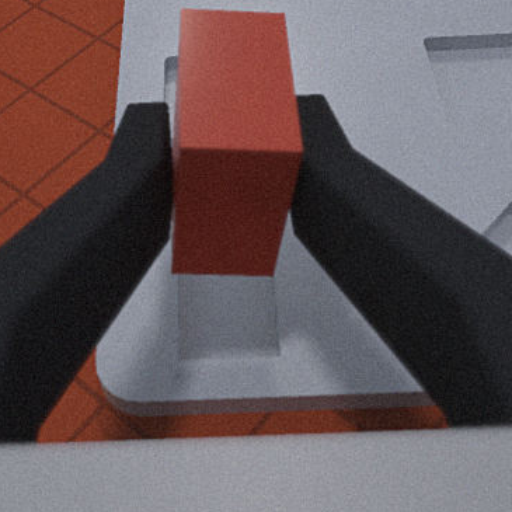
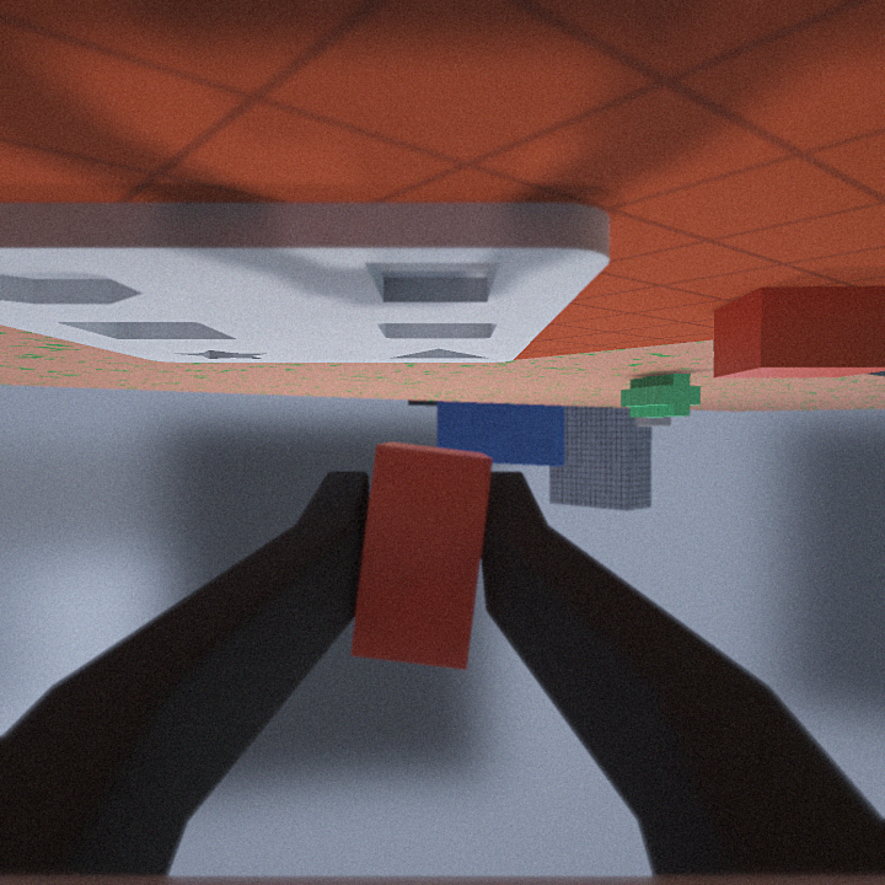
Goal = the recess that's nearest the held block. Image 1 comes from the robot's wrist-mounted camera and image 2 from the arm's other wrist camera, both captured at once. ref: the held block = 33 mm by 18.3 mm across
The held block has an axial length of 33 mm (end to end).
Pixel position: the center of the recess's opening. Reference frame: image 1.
x=226, y=284
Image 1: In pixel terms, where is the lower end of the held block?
x=219, y=203
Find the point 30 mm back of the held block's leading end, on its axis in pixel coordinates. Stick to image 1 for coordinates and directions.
x=234, y=89
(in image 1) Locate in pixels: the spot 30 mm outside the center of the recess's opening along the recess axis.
x=221, y=197
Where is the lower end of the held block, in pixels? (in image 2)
x=435, y=449
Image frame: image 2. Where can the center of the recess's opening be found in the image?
x=434, y=285
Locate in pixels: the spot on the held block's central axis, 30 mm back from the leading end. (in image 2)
x=415, y=615
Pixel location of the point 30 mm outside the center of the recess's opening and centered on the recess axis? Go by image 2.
x=434, y=452
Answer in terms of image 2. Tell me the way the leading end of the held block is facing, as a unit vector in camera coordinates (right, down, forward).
[0.12, -0.99, -0.01]
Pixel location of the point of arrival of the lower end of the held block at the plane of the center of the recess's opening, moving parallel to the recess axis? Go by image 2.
x=435, y=284
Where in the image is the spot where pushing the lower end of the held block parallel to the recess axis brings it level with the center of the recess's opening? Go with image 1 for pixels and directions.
x=224, y=288
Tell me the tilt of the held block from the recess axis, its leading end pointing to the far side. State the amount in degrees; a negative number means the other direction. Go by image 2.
0
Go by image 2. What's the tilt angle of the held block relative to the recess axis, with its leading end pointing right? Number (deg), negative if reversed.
7
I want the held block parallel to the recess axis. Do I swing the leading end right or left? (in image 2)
Left
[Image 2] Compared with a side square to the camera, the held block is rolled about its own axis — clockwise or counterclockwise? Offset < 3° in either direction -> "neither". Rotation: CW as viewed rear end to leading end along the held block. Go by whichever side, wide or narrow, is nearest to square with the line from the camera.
neither
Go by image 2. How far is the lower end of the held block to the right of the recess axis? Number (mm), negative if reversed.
0.3
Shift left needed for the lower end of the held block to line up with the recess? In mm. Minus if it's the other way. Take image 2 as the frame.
0.3
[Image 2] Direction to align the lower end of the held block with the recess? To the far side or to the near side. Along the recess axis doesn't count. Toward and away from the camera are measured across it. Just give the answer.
Far side
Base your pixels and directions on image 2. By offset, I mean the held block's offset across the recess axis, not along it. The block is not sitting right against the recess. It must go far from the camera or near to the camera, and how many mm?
Far from the camera, by 1.0 mm.
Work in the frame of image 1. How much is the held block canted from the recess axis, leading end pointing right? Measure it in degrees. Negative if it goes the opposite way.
-7
